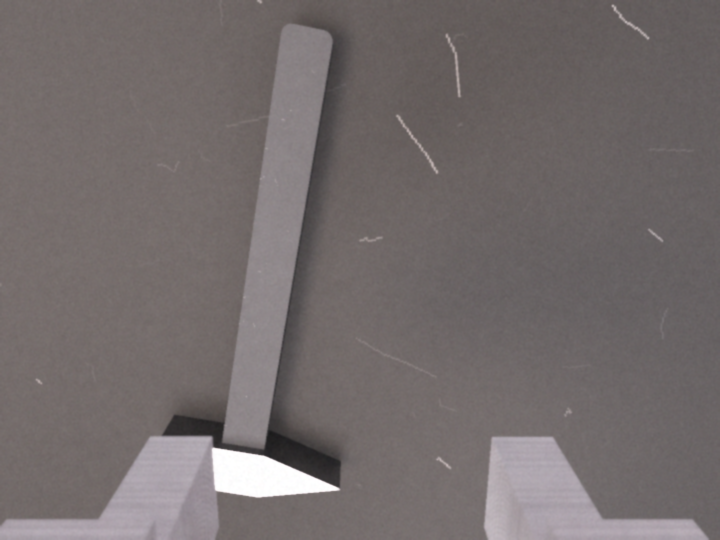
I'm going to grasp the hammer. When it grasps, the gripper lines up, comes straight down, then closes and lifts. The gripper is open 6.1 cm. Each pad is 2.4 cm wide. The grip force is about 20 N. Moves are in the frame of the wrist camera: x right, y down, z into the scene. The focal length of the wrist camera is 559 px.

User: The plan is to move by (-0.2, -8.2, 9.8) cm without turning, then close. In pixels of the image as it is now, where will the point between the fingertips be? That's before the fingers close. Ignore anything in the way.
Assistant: (351, 184)

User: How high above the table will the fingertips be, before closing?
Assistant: 1.0 cm

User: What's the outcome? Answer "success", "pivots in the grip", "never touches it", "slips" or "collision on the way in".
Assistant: collision on the way in

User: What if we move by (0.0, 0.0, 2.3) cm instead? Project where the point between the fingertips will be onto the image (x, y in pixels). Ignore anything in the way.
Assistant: (353, 448)

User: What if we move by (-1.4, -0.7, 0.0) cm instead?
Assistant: (288, 448)
